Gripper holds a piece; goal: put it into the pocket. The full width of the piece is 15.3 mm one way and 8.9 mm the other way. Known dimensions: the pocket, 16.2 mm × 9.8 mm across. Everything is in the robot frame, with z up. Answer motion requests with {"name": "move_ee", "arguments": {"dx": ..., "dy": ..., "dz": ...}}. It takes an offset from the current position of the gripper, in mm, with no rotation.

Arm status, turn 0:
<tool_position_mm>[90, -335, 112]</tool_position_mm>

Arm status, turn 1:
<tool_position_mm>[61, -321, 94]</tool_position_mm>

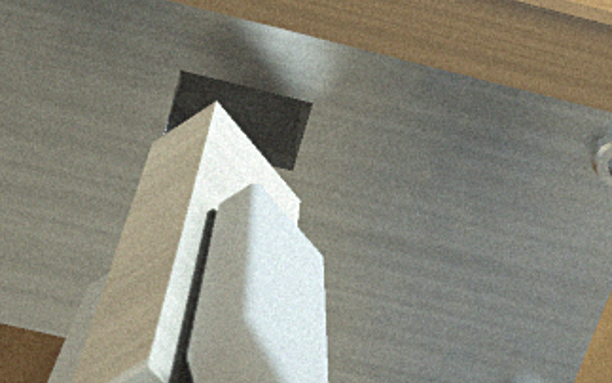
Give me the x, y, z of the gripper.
[61, -321, 94]

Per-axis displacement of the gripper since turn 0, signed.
[-29, 14, -18]
